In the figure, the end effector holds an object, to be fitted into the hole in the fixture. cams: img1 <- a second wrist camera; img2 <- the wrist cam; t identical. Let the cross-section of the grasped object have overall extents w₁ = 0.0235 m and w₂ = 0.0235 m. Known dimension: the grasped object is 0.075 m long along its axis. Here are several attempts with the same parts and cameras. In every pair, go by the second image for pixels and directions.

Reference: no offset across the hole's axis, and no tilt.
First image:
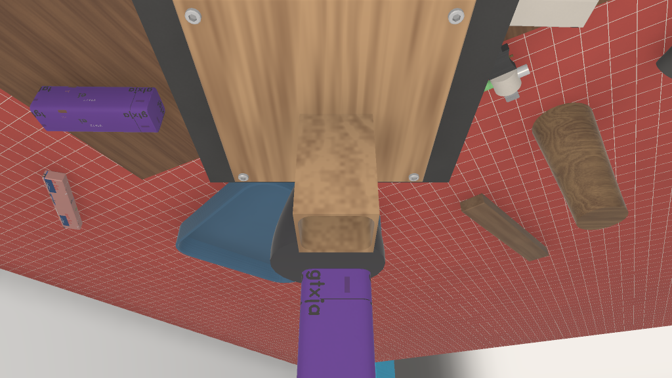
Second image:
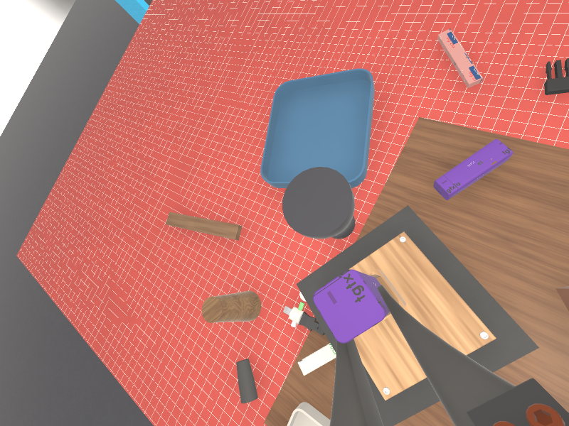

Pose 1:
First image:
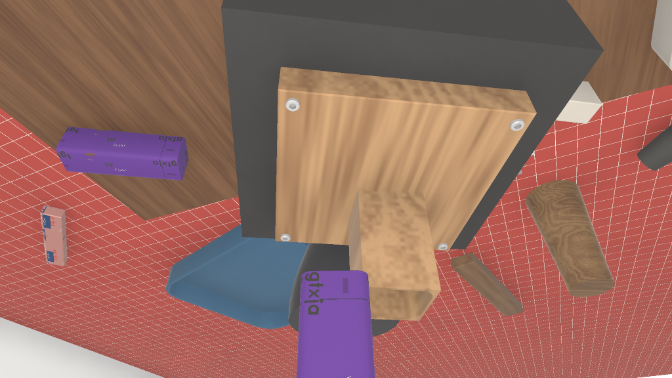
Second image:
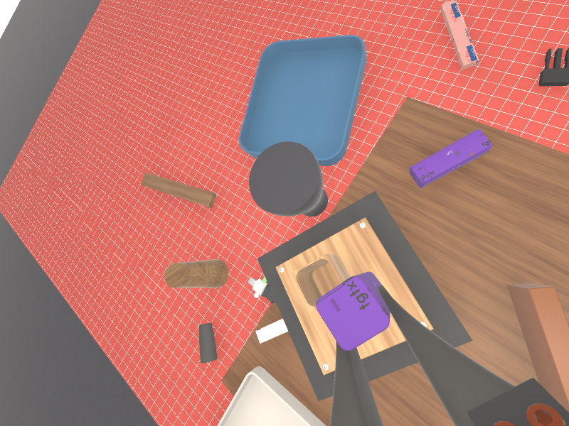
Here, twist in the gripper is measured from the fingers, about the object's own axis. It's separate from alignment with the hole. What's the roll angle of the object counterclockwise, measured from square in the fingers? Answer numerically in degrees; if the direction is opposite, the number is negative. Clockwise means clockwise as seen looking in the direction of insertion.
0
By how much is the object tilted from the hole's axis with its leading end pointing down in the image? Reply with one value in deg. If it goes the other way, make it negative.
0
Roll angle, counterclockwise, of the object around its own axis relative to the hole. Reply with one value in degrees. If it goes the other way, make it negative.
7
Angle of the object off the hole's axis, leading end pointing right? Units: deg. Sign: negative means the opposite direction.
0
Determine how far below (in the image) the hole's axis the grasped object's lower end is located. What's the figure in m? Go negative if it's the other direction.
0.0067

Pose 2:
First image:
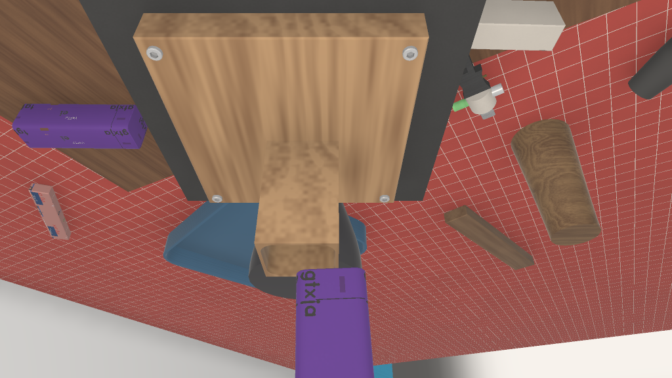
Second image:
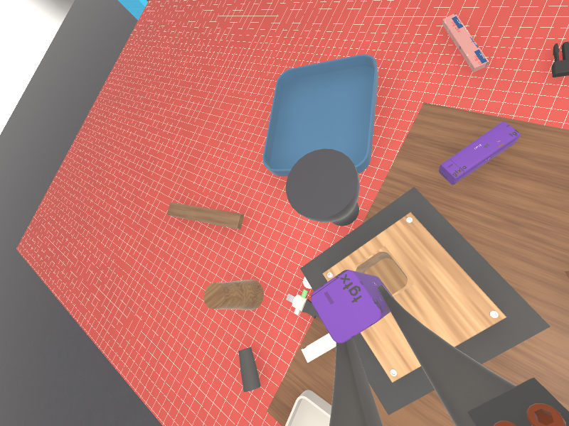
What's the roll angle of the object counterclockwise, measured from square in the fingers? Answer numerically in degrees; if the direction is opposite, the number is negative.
0
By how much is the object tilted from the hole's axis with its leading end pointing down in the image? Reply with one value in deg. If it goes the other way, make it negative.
0
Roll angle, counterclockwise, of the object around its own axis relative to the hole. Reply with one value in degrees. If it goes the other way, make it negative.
0
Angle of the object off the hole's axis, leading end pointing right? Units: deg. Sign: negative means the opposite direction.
2
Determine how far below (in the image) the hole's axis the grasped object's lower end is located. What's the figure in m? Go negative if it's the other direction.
0.0151

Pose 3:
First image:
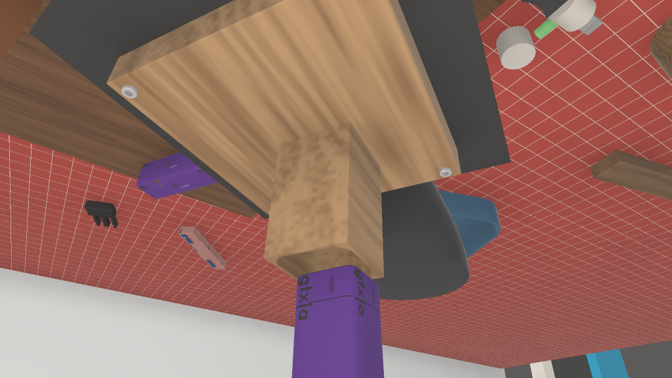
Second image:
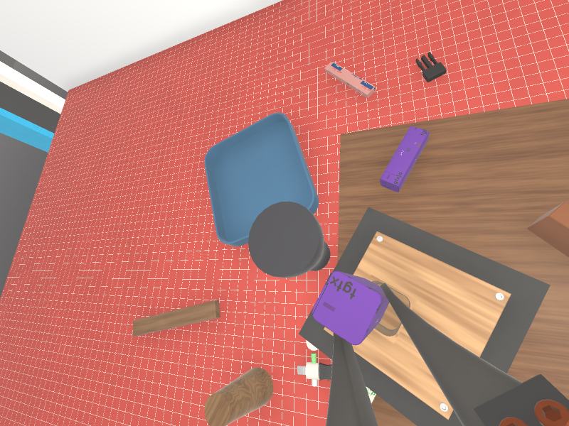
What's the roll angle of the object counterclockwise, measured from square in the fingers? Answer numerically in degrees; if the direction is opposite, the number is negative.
28
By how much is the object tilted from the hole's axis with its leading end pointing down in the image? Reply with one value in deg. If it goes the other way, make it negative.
-2
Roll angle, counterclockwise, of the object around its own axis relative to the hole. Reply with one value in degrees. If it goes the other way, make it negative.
2
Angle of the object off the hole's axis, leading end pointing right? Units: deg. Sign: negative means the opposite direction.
1
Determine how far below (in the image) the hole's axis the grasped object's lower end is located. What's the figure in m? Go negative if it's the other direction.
-0.0045
